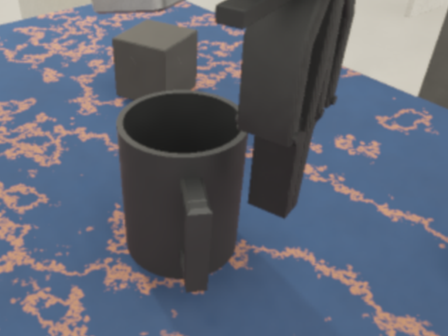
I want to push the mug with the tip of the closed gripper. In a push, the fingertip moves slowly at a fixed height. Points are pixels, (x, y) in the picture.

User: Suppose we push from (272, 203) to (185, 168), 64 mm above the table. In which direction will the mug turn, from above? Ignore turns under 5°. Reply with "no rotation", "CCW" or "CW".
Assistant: no rotation
